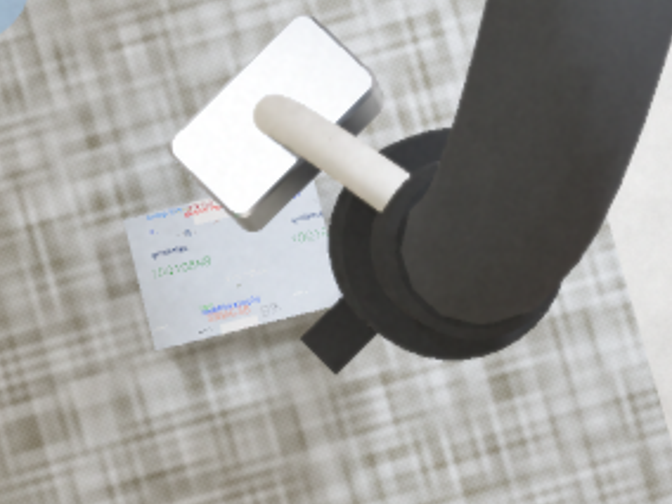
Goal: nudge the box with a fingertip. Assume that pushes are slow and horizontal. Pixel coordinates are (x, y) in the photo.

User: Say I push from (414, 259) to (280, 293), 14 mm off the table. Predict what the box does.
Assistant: It slides, and turns clockwise by about 25° (seen from above).
